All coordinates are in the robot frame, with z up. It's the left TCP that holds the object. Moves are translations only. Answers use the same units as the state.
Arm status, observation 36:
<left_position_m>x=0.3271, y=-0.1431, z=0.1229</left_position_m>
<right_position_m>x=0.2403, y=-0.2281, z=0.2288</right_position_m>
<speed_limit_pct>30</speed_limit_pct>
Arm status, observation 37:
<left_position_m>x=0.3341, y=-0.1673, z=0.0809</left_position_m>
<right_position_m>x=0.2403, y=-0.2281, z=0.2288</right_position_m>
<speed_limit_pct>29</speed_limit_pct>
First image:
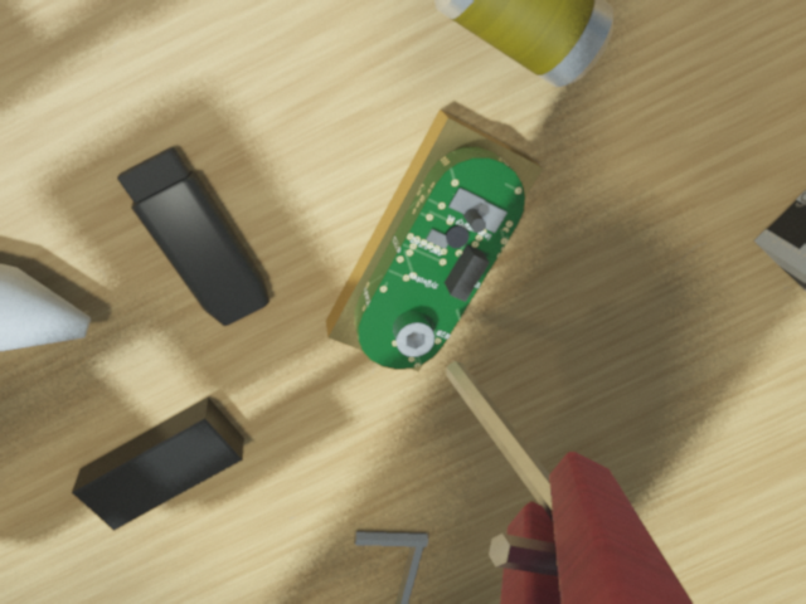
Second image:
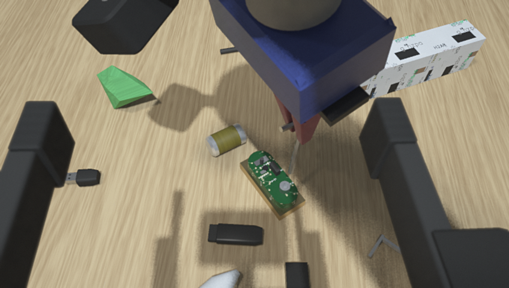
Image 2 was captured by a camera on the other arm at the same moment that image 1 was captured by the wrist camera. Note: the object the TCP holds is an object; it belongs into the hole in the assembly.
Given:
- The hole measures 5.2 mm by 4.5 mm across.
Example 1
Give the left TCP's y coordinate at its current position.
-0.1673
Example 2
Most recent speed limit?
29%
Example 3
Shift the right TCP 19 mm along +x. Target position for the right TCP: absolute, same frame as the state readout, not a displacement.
x=0.2593, y=-0.2281, z=0.2288
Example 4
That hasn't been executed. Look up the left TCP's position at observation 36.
x=0.3271, y=-0.1431, z=0.1229
